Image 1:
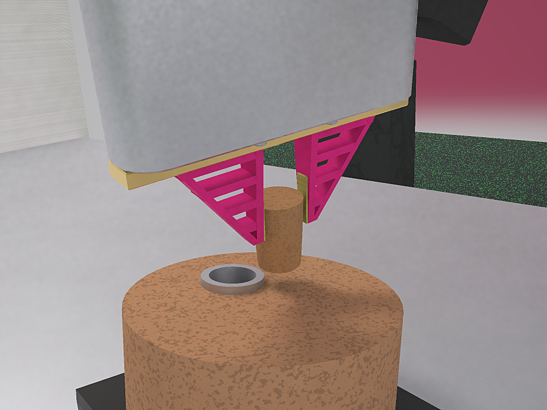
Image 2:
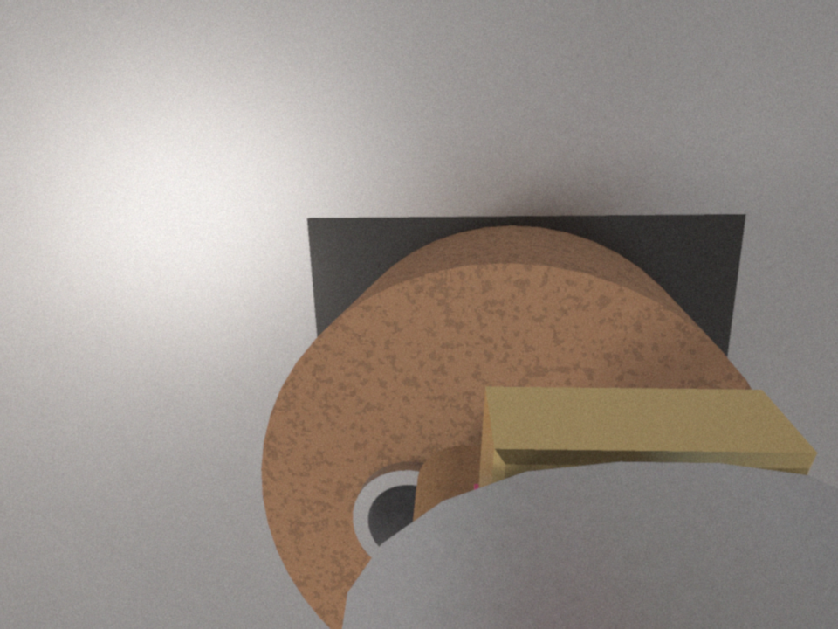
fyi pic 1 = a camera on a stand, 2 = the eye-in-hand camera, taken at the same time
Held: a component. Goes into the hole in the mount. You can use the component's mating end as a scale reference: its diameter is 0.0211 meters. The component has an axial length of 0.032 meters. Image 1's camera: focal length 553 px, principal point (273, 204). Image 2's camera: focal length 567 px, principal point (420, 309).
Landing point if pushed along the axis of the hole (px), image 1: (279, 275)
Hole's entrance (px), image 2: (413, 525)
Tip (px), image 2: (464, 482)
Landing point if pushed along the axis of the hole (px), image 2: (467, 464)
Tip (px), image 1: (279, 261)
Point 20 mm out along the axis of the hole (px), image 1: (232, 231)
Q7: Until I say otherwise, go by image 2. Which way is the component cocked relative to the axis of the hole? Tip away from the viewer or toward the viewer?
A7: Toward
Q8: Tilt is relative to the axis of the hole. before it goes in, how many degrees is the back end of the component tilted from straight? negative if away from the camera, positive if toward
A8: -9°
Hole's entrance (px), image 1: (232, 274)
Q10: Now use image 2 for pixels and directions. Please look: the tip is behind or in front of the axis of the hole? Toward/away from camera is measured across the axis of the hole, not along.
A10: In front
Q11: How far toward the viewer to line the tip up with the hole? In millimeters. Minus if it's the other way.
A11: -19.0
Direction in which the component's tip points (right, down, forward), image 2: [0.02, -0.46, 0.89]
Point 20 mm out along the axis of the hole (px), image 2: (394, 592)
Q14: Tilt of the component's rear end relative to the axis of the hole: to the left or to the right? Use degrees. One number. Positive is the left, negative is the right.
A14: -11
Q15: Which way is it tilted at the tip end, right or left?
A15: left
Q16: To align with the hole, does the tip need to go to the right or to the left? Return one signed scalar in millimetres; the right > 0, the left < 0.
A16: -8.6
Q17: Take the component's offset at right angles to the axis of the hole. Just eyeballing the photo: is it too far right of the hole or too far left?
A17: It's too far right.
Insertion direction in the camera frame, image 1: [-0.02, 0.97, 0.24]
